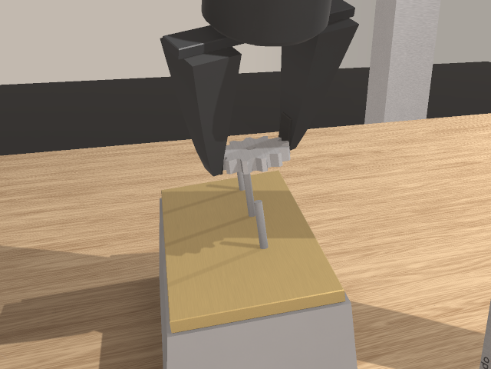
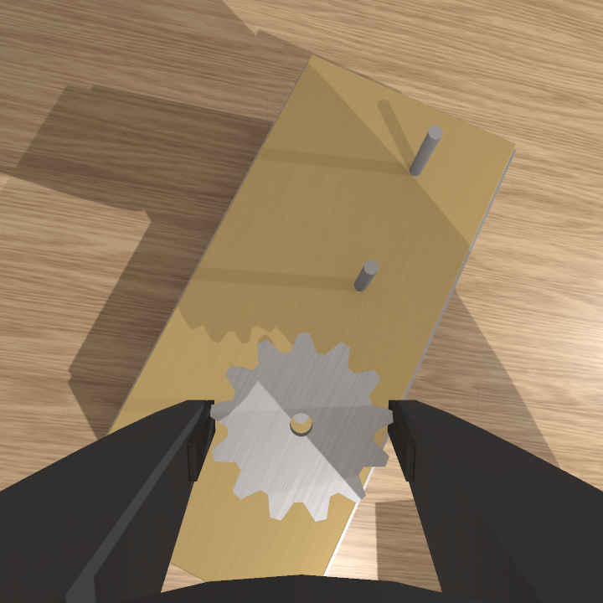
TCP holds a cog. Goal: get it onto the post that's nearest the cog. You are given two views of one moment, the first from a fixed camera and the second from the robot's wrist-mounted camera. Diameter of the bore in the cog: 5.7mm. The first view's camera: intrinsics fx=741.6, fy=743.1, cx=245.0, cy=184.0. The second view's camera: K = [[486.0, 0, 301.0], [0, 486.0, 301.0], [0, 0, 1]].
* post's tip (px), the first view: [257, 201]
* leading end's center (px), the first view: [252, 160]
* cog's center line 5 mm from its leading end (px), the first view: [251, 152]
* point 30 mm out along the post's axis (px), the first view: [251, 155]
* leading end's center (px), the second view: [301, 422]
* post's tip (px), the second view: [300, 415]
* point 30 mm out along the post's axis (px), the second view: [300, 423]
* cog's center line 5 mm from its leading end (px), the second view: [301, 423]
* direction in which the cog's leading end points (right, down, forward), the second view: [0.00, 0.16, 0.99]
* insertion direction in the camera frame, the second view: [0.00, 0.16, 0.99]
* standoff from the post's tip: 26.4 mm
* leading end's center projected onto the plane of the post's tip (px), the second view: [301, 415]
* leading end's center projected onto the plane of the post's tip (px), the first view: [258, 201]
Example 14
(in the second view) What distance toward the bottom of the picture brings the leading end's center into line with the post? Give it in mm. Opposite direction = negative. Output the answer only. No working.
0.0
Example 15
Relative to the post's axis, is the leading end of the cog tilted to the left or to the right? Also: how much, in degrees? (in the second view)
0°
